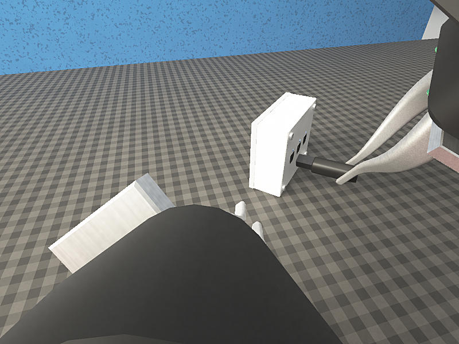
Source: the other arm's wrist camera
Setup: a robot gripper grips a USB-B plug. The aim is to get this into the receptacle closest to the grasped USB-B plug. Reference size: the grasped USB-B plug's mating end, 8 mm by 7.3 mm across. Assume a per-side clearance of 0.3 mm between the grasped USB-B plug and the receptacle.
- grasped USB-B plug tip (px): (297, 160)
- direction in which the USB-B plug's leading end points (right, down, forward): [-0.87, -0.26, 0.41]
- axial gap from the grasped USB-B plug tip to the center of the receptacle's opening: 3.9 mm
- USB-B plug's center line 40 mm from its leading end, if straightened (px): (352, 176)
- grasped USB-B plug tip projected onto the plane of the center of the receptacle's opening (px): (292, 159)

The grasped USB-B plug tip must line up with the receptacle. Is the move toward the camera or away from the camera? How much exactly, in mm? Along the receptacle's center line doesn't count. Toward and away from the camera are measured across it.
Unclear from this view: somewhere between 6.0 mm toward and 9.0 mm away. I'd look again from closer, or from another side.

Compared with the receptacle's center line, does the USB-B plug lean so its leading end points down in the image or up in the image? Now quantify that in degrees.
down, 2°

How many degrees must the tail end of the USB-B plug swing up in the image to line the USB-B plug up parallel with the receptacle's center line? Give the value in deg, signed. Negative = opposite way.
-2

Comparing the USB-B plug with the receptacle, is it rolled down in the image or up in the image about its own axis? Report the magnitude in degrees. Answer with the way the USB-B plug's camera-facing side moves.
Can't tell exactly from this view: somewhere between 11° down and 55° down. I'd look again from closer, or from another side.
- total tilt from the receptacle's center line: 2°
